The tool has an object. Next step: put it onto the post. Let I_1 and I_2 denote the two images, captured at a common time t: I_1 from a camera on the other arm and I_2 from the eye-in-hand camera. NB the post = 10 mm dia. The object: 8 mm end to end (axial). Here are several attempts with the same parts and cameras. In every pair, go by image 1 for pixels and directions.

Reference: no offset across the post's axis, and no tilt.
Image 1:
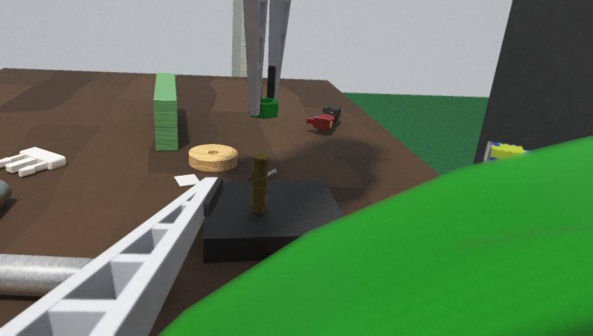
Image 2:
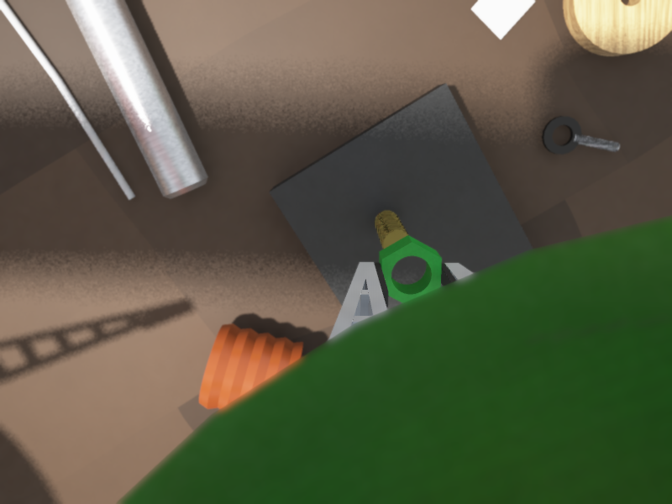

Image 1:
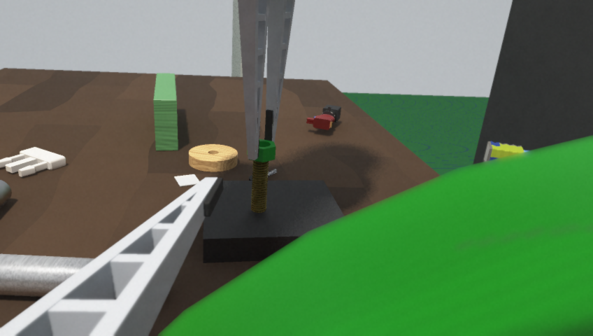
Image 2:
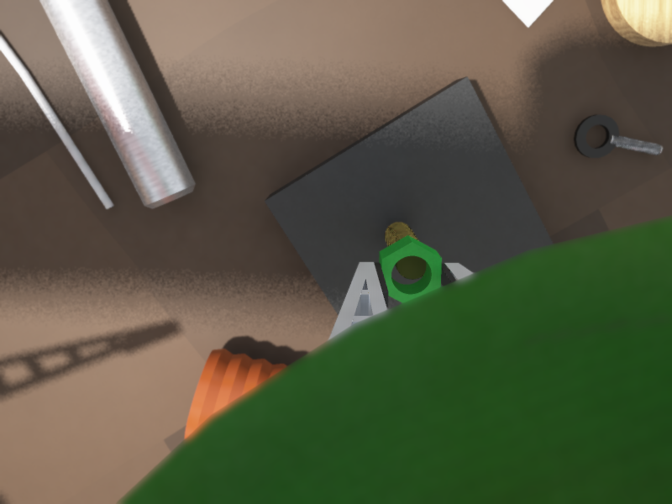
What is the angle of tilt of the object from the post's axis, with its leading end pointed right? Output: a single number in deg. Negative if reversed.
0

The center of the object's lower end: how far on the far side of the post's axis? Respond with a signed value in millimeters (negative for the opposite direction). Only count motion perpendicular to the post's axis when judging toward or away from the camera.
-1.8
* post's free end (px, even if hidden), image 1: (261, 156)

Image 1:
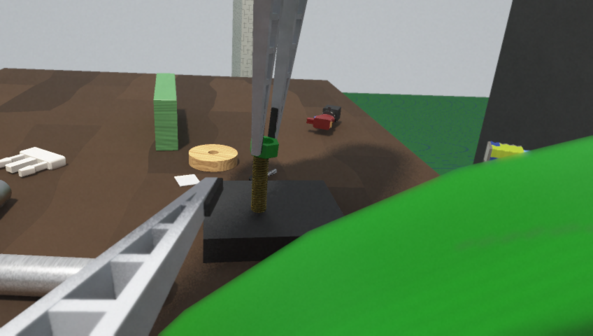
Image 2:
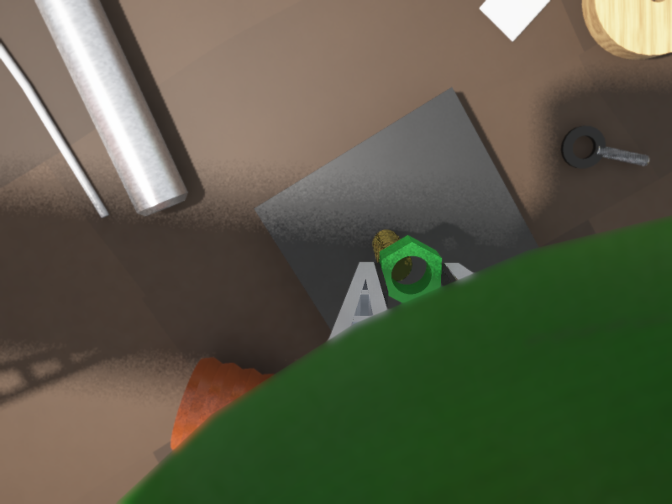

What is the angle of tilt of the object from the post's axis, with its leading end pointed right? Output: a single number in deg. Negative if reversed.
-4

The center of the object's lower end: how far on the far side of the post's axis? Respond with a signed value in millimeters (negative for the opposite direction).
3.0
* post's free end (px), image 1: (261, 156)

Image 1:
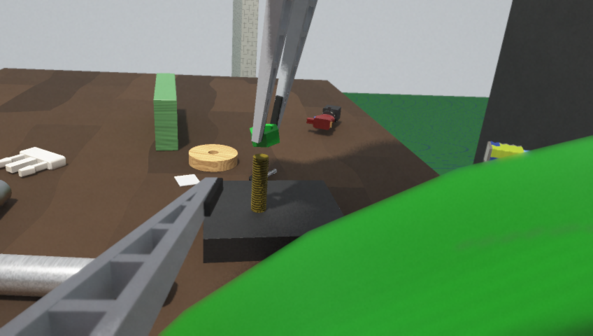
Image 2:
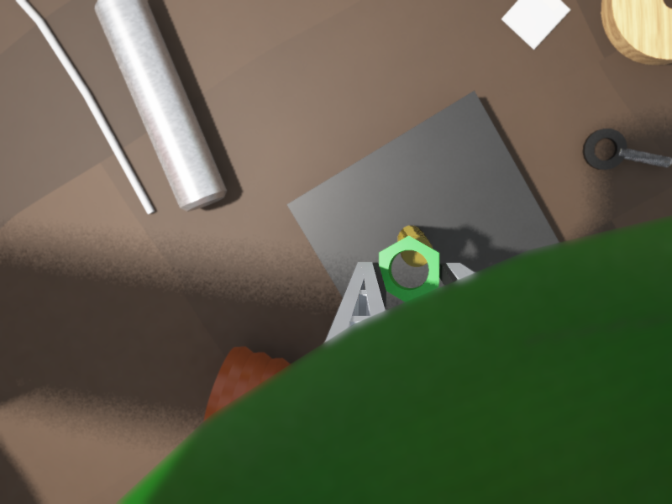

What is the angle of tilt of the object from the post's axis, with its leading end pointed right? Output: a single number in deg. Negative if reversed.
10

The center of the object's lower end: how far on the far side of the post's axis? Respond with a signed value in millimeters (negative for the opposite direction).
-3.5
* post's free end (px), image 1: (261, 156)

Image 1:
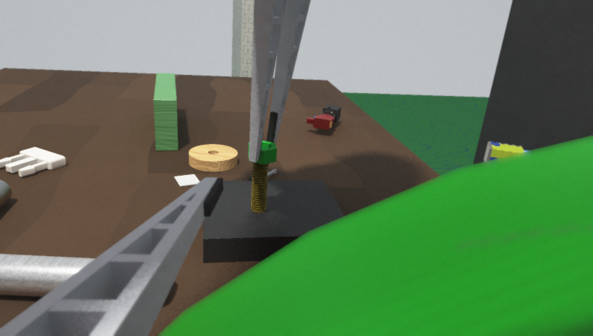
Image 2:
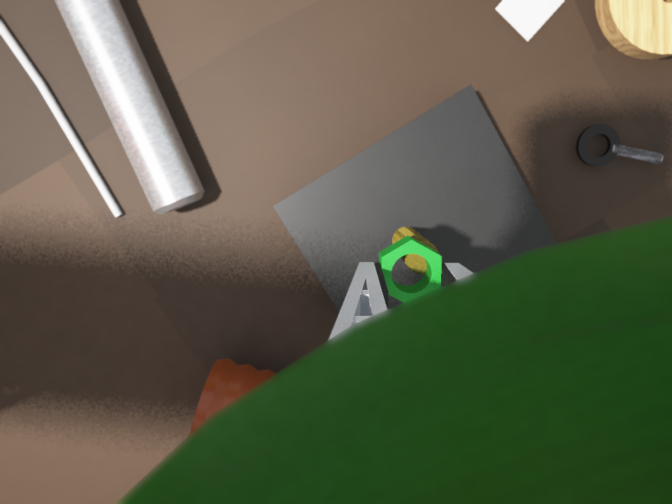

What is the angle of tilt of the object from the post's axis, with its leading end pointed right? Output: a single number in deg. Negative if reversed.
-1

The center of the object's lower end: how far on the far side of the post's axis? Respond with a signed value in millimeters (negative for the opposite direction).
-5.0
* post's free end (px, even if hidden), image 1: (261, 156)
